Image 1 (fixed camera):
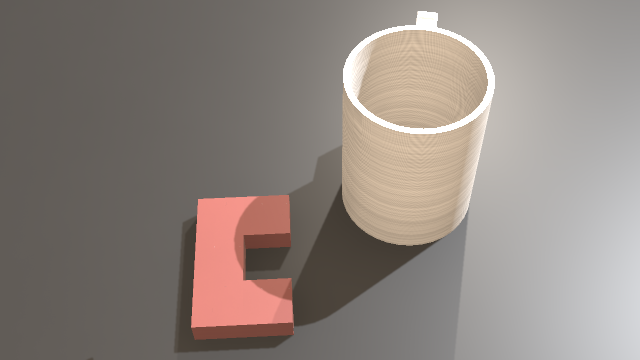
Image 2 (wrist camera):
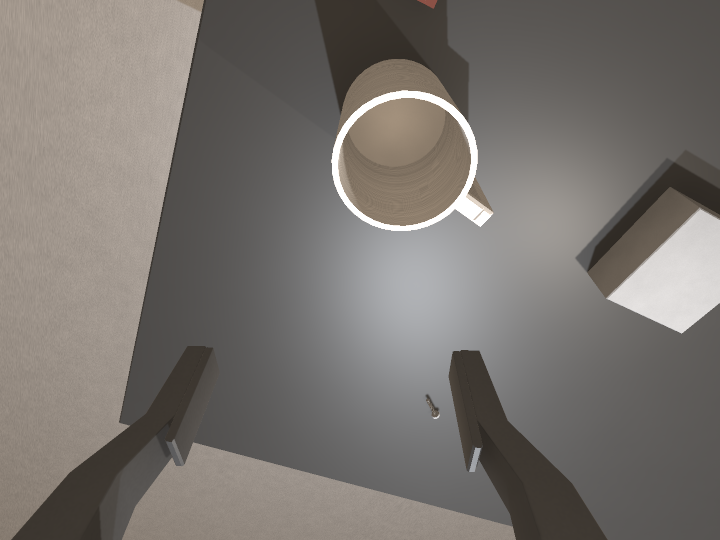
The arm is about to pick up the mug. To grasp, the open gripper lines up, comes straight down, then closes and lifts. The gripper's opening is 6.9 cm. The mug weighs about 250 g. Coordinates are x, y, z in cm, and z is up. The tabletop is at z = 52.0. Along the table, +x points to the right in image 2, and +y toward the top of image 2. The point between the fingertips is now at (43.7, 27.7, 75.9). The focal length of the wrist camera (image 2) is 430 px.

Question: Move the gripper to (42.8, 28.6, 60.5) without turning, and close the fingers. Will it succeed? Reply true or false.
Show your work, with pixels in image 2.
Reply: Open fingertips: (279, 153) and (397, 153)
Their height above the table: 8.5 cm
Way in: clear.
The fingers overlap it by 1.7 cm from their tips.
Width at the pads: 0.3 cm
Once gripped, the pads press on it head-on.
Weight: about 250 g
Center of mass: (405, 141), 4.3 cm horizontally from the middle of where it's gripped
The pads can hold that.
Answer: true
